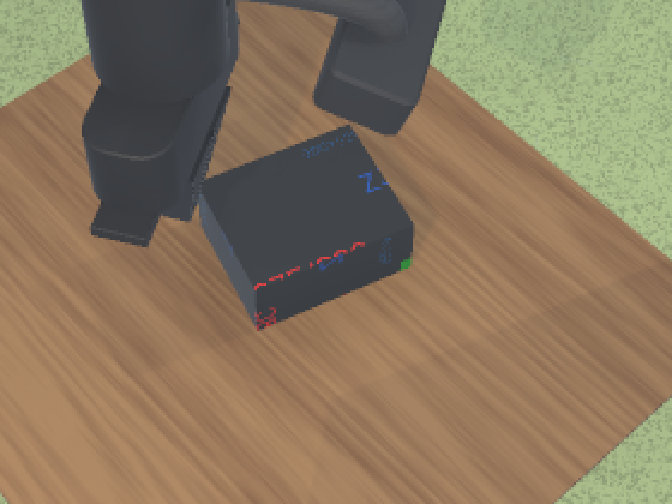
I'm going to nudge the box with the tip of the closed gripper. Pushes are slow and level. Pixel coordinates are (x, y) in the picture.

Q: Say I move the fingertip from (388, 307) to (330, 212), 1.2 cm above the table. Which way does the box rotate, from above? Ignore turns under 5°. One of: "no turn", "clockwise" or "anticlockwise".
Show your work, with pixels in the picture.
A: In the picture, it goes mostly up.
The center of mass is at (304, 225). Projected to the push's height, it's at (304, 231).
The push's line passes right of the center of mass.
Pushing up, right of the center of mass, turns it counterclockwise.
Answer: anticlockwise
